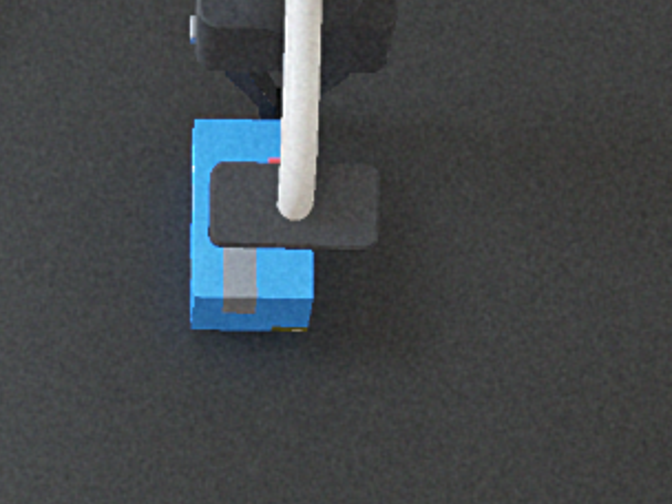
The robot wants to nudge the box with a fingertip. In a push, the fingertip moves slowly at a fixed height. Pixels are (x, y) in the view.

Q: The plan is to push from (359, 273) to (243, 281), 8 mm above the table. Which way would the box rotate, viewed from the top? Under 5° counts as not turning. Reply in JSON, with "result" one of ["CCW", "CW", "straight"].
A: {"result": "CW"}
